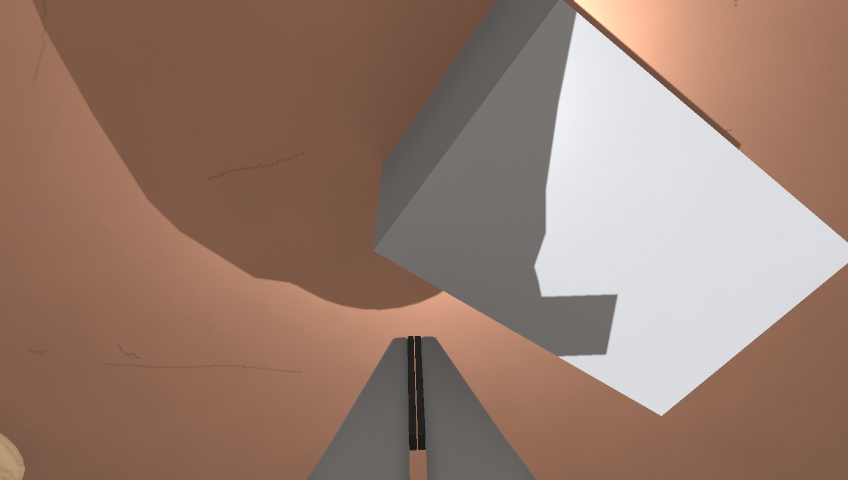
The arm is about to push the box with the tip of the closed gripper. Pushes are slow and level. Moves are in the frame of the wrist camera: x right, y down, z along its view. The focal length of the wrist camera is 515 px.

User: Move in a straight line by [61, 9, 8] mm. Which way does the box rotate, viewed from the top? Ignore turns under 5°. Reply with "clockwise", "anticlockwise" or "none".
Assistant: anticlockwise
